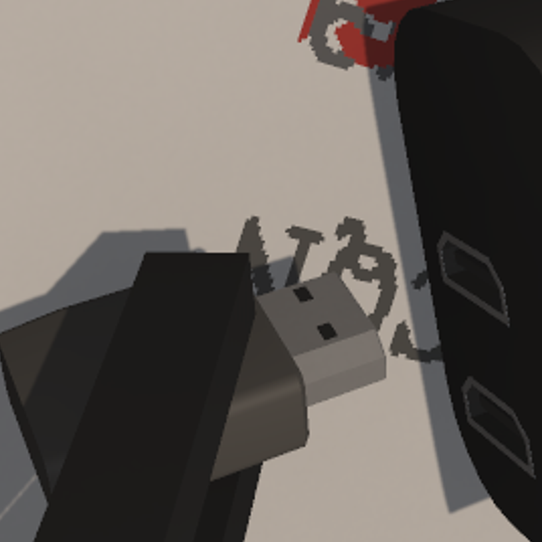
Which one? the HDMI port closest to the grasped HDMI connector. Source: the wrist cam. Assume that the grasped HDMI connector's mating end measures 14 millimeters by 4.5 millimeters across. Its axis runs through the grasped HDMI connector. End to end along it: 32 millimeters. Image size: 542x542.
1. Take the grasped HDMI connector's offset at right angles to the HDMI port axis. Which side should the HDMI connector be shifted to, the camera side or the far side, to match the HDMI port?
The far side, 0.9 mm.
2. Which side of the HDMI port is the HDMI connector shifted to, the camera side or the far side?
The camera side, 0.9 mm.
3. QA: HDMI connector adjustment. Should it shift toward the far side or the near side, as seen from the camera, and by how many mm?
Far side, 0.9 mm
